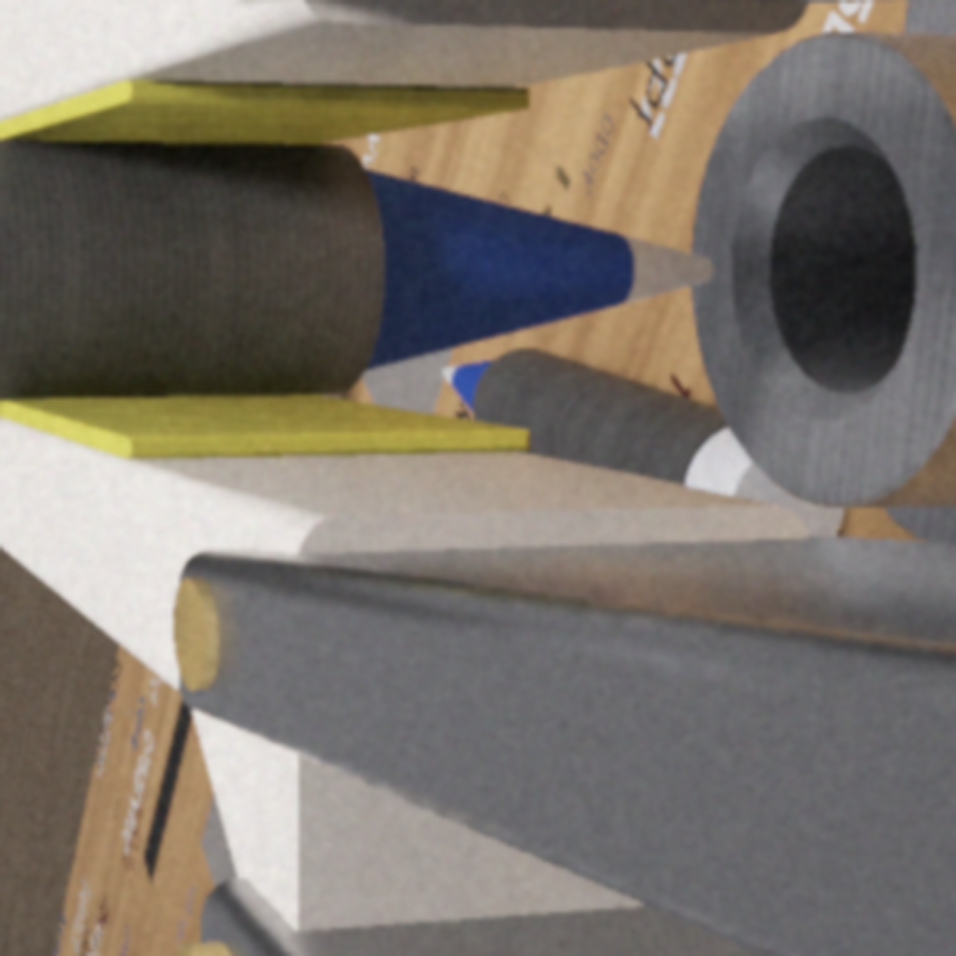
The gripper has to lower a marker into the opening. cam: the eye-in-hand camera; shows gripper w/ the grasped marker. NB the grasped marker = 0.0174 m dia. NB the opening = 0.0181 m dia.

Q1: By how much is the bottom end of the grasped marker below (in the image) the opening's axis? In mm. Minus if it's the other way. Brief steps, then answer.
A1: Leading end at [706, 269], opening at [817, 269]
Gap along the axis ≈ 9.0 mm
Pushed straight in, it lands at [818, 269]
Its miss has a component of 0.2 px up in the image
Scale that way ≈ 13.76 px/mm
Offset = 0.2 / 13.76 = 0.0 mm
Final answer: 0.0
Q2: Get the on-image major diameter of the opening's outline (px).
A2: 248
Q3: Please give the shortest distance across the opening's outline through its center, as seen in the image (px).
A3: 151
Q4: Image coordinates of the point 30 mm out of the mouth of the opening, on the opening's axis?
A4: [430, 269]
